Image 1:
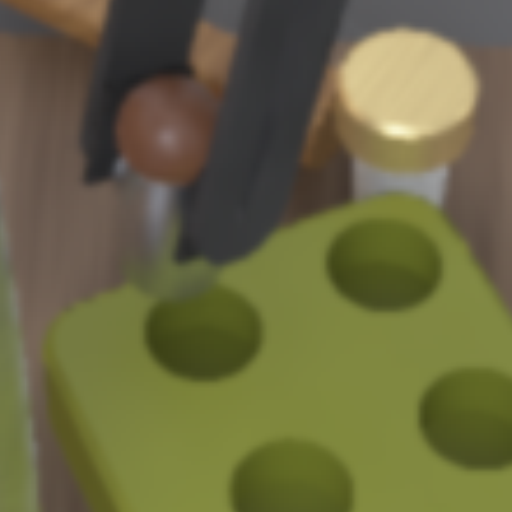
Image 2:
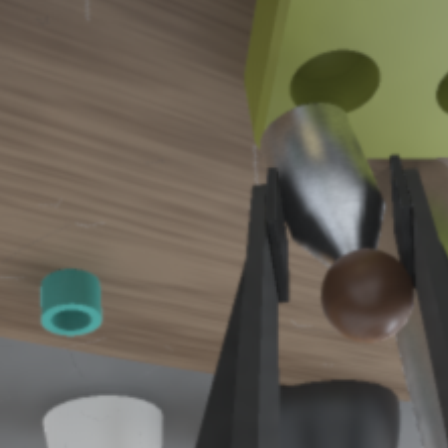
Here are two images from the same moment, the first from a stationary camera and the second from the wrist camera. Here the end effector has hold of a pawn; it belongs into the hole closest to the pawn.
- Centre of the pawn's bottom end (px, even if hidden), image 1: (172, 250)
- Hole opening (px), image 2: (335, 84)
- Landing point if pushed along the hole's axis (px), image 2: (294, 90)
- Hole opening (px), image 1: (203, 331)
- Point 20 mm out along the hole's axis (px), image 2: (355, 157)

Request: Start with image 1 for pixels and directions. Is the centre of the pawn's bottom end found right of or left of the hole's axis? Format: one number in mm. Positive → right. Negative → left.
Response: -5

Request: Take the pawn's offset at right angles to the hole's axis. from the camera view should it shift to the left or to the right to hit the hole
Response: to the right

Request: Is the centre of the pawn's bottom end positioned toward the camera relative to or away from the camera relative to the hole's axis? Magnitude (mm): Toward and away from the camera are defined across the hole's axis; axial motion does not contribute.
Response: 7 mm away

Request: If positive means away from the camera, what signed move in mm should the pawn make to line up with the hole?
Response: -7 mm
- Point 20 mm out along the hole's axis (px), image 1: (203, 256)
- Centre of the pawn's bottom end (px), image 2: (304, 132)
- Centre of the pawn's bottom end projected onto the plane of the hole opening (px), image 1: (172, 296)
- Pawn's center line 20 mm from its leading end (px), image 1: (172, 188)
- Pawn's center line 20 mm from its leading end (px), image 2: (336, 216)
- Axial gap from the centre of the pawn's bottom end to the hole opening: 12 mm

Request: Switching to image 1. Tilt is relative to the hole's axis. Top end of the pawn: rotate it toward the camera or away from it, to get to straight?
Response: Away

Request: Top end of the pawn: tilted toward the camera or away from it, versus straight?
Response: Toward

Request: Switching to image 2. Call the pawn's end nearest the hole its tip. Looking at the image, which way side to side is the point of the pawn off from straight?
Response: Left

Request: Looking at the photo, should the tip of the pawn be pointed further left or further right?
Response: It should be pointed further right.
